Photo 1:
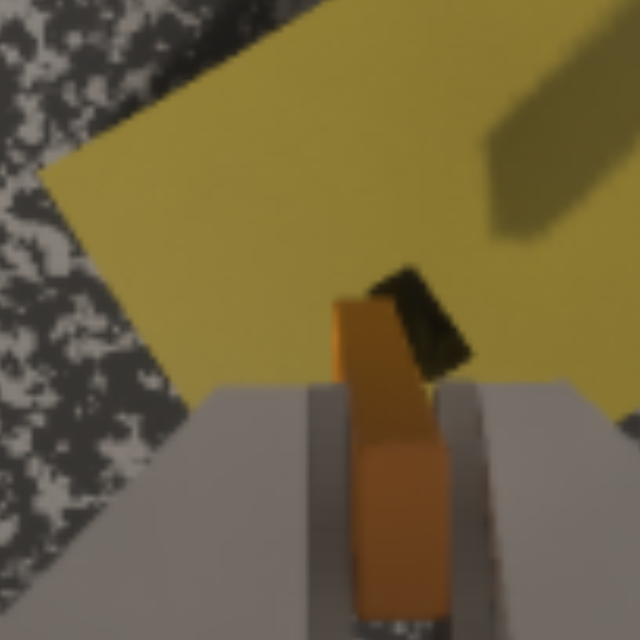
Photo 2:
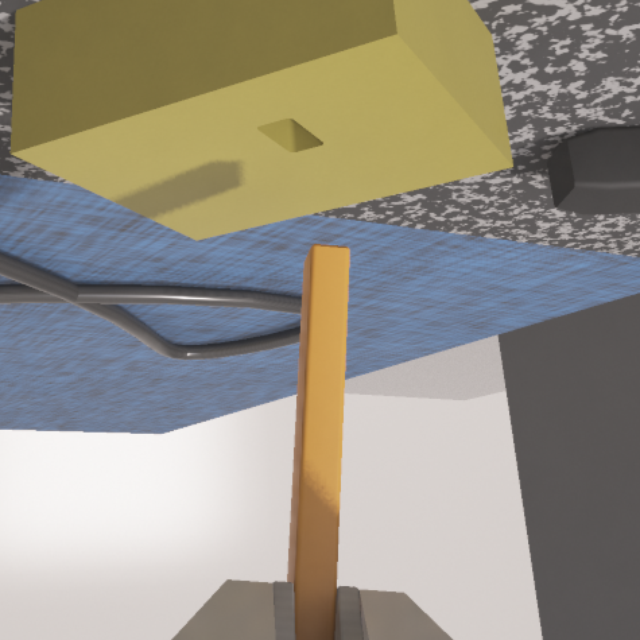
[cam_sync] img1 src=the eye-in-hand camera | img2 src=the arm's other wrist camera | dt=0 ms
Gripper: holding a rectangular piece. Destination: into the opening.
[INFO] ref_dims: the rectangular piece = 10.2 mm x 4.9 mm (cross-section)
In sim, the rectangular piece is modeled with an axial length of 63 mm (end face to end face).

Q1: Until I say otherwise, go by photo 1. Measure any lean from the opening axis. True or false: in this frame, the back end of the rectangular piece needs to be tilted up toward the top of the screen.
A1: False

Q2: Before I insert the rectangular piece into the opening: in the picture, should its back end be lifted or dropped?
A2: Dropped

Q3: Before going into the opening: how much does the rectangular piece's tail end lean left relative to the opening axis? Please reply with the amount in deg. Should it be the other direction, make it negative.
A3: -7

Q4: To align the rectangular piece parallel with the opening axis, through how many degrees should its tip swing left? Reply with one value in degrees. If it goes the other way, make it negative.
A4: -7

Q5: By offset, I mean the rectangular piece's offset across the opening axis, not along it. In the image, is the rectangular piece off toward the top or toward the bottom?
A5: Top

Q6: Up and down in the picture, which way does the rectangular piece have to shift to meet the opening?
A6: Down

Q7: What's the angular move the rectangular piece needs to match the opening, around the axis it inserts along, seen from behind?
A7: 32 degrees counterclockwise

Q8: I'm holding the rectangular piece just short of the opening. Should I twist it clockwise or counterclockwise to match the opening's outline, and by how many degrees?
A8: Counterclockwise, 32 degrees.
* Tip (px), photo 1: (363, 356)
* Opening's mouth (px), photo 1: (419, 325)
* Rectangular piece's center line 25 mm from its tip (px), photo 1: (375, 410)
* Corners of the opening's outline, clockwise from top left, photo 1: (361, 292), (412, 262), (476, 357), (425, 386)
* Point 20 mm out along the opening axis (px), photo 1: (404, 376)
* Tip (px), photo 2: (326, 253)
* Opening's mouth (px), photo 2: (291, 136)
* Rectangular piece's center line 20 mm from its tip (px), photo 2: (319, 411)
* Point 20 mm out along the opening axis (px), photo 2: (301, 279)
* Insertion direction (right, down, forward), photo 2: [-0.05, -0.93, 0.36]
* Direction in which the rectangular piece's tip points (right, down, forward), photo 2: [0.07, -0.95, 0.30]
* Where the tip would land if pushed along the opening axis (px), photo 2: (316, 138)
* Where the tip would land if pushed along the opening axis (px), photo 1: (379, 315)
